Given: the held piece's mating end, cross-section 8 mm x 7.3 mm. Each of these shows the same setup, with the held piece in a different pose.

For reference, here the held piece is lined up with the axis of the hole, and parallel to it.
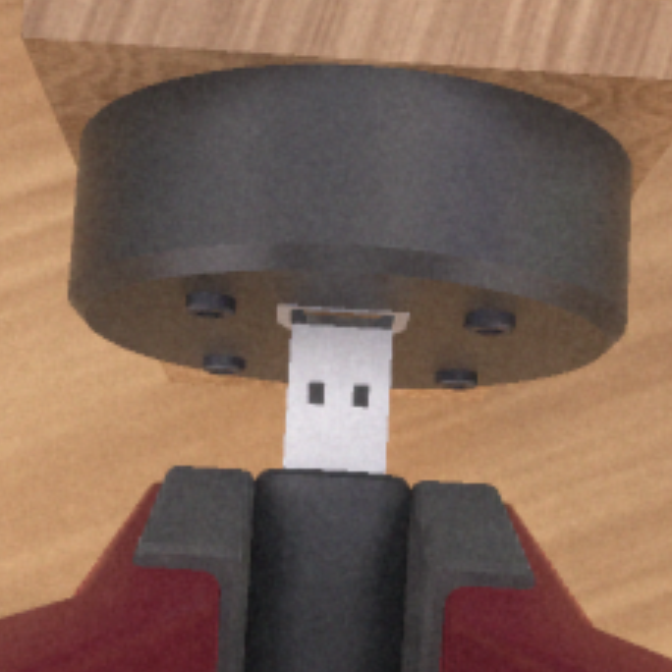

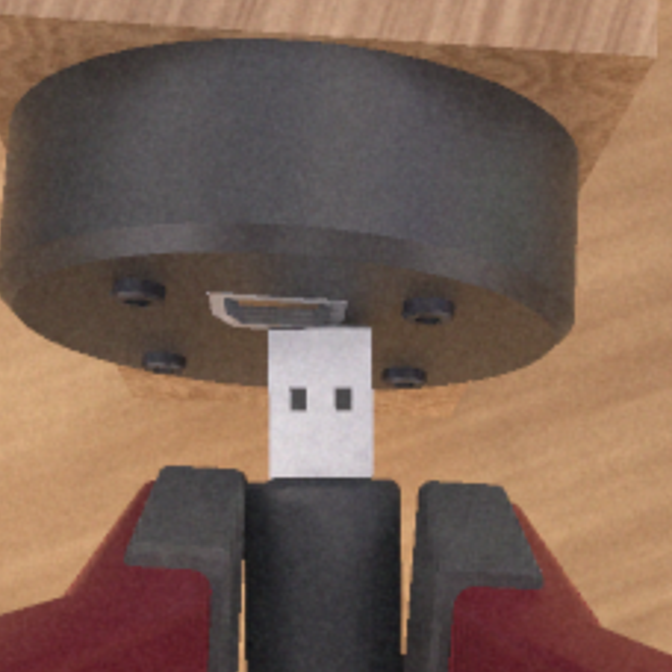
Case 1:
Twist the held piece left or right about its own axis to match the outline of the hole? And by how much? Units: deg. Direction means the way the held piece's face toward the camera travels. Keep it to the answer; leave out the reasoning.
0°
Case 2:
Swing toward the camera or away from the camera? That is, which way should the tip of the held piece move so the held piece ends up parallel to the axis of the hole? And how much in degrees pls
away, 7°
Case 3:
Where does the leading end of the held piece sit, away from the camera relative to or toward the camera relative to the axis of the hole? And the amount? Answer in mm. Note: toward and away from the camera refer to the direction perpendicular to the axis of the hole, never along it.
away, 2 mm
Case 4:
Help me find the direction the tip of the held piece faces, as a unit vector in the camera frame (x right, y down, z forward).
[-0.02, -1.00, 0.01]

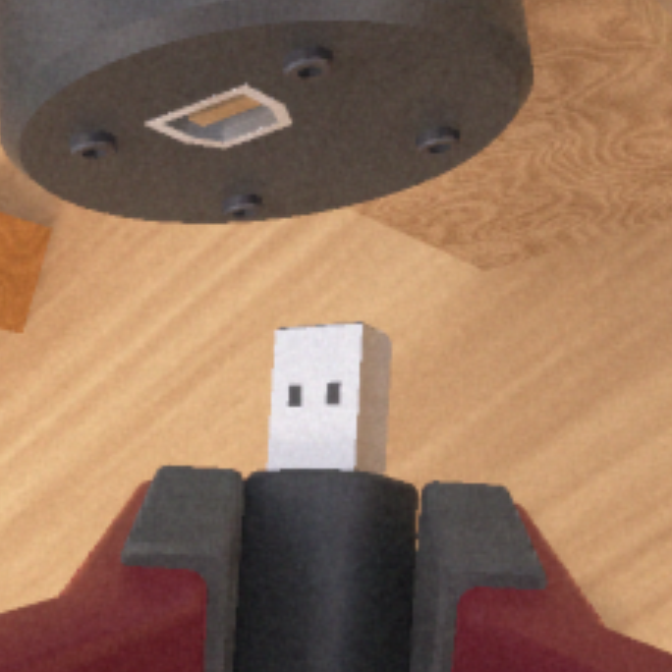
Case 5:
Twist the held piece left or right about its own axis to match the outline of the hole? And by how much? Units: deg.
0°
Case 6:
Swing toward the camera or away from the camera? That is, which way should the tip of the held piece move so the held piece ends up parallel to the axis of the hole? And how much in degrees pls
away, 2°
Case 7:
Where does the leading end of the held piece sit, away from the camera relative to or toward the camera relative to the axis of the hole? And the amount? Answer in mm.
toward, 3 mm
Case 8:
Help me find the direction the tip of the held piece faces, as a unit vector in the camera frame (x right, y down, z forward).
[0.06, -0.99, 0.11]

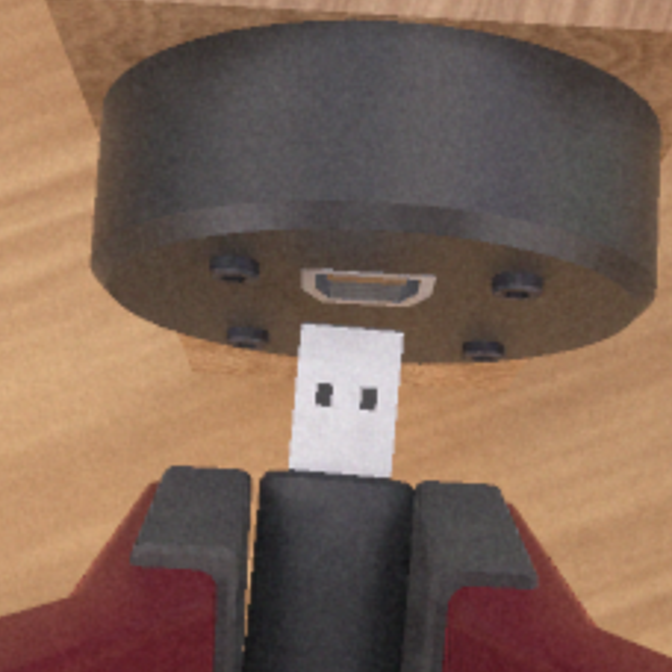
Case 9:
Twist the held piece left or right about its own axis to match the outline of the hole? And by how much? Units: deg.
left, 1°
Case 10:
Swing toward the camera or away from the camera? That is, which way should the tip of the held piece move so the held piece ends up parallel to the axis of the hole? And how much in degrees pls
away, 3°
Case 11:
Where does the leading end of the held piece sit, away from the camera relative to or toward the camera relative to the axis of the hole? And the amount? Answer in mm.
away, 1 mm
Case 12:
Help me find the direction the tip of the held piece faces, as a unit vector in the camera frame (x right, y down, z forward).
[0.09, -0.99, 0.08]

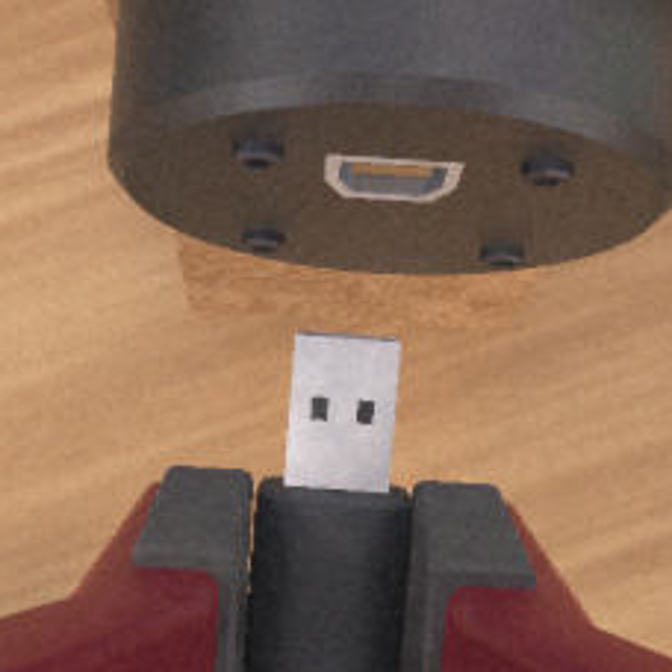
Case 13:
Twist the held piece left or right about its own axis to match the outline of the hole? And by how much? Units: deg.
0°
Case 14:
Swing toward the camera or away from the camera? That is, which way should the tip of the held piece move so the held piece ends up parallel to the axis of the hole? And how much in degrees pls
away, 13°
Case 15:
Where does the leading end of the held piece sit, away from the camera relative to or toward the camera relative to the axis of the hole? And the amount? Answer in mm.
0 mm
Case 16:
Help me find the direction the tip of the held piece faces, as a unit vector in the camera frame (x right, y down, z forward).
[0.08, -0.99, -0.12]

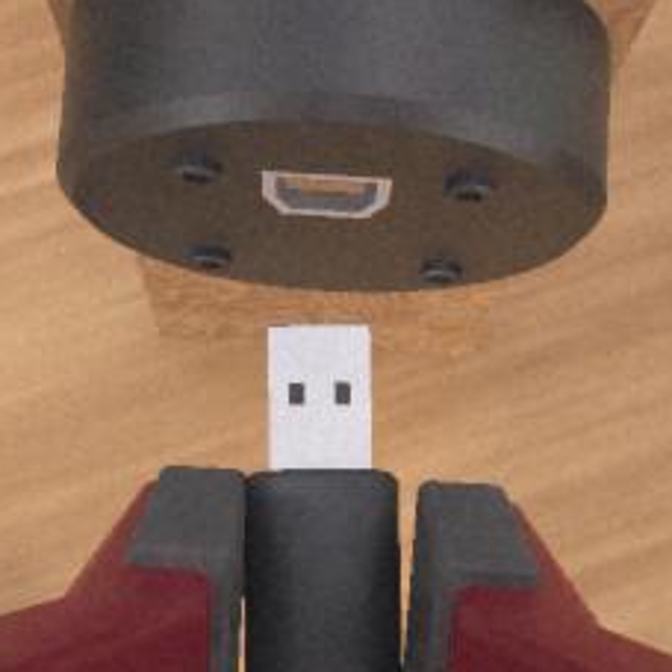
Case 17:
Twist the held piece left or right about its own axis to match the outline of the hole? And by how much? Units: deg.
0°
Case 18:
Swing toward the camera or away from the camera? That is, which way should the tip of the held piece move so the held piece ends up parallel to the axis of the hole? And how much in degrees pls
away, 1°
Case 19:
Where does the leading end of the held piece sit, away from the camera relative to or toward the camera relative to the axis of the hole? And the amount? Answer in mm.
0 mm
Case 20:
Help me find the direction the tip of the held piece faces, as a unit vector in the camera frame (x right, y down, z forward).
[-0.02, -0.99, 0.13]

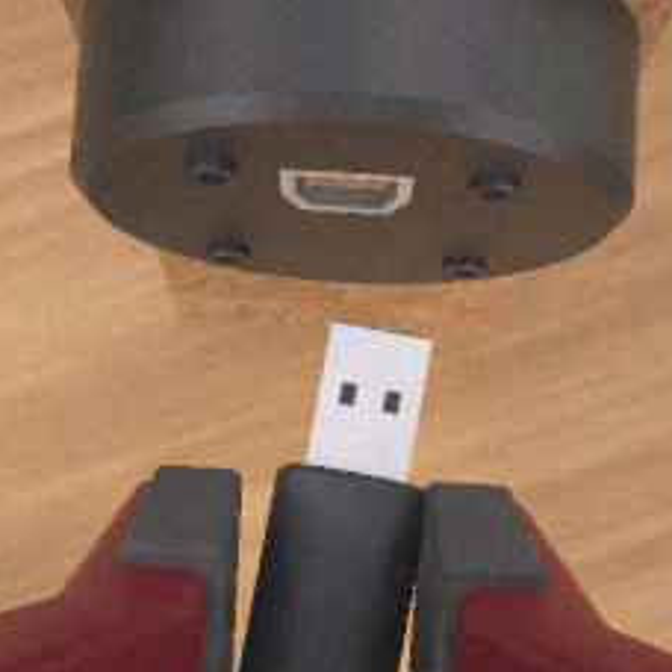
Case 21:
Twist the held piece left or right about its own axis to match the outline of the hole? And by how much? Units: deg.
left, 1°
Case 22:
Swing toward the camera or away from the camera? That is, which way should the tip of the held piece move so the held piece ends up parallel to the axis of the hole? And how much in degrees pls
0°
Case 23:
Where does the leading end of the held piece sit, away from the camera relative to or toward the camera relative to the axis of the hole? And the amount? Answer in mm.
away, 3 mm
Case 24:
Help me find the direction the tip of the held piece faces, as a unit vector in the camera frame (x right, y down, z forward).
[0.18, -0.98, 0.12]

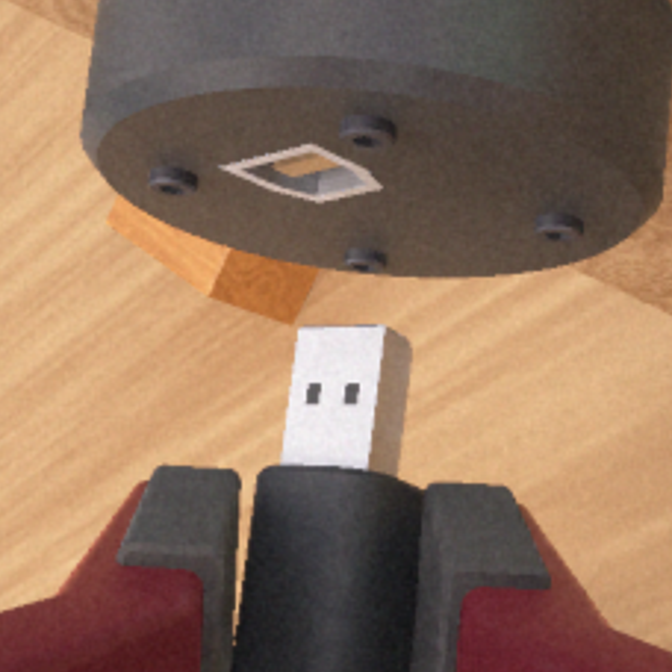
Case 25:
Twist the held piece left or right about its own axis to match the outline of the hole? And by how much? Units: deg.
left, 14°
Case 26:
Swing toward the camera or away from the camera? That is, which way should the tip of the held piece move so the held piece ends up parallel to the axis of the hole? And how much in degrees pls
toward, 1°
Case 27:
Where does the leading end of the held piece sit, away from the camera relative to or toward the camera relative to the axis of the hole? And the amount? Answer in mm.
away, 5 mm
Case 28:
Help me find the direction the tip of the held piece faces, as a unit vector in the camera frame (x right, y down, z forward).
[0.13, -0.98, 0.15]
